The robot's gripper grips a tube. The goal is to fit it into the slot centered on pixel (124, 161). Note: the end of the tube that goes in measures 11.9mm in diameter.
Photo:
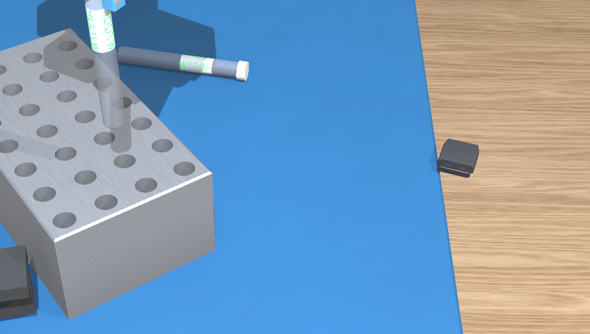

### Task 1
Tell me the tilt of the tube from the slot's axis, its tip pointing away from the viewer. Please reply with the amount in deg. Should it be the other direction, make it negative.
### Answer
-2
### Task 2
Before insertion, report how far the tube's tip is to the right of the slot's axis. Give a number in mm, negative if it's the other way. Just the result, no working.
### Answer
-3.0
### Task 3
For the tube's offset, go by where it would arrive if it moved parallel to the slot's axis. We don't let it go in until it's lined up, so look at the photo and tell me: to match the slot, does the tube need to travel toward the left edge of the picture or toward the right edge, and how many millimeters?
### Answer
Toward the right edge, 3.0 mm
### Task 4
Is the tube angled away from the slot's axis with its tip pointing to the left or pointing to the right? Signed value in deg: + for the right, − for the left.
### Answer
1
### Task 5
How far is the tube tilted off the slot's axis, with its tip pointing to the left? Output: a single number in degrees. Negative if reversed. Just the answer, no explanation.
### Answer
-1
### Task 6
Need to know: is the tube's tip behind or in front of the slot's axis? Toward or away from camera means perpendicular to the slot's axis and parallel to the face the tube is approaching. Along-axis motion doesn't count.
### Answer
In front
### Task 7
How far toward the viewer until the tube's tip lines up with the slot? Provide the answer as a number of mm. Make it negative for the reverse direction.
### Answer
-10.0
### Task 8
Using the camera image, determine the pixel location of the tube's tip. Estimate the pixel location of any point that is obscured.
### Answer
(114, 122)
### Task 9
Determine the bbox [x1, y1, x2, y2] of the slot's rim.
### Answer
[113, 154, 135, 168]
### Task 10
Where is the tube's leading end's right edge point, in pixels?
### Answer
(124, 121)
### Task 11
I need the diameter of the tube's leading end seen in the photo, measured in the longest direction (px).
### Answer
20
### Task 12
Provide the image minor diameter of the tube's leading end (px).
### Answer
12
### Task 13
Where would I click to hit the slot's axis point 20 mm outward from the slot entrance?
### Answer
(121, 134)
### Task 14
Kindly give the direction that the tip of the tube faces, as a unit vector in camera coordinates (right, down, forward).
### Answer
[0.00, 0.77, 0.63]
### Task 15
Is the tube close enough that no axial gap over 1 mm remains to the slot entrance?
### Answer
No
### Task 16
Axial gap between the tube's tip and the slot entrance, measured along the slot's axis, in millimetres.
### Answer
36.4 mm
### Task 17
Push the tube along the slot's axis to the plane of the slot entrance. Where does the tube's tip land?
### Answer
(120, 172)
